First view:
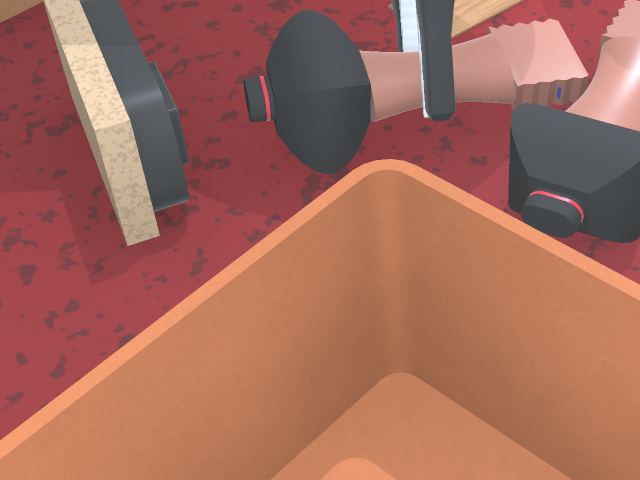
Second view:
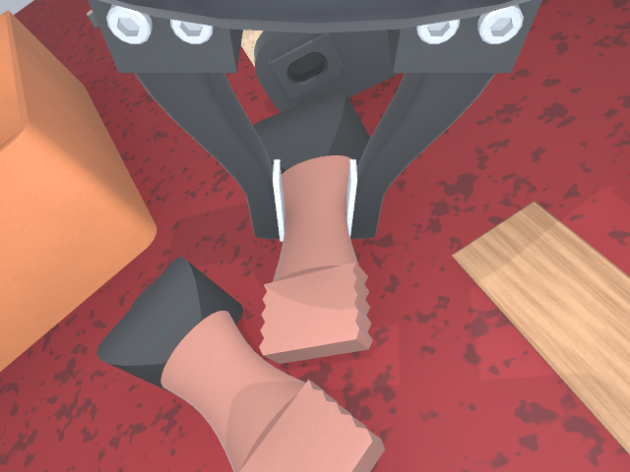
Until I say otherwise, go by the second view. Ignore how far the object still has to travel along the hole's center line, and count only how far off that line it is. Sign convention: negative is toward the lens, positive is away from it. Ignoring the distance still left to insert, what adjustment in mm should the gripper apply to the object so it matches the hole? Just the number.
-3

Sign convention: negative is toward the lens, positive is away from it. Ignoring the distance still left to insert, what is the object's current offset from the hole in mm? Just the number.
3

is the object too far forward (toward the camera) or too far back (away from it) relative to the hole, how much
too far back, 3 mm

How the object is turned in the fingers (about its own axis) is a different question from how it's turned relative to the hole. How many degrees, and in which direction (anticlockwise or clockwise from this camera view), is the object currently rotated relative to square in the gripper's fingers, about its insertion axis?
27°, anticlockwise

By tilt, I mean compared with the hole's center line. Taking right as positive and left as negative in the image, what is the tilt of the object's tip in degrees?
9°

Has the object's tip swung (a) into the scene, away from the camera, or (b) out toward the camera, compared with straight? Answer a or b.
b

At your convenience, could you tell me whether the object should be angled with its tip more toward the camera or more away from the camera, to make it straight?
Away
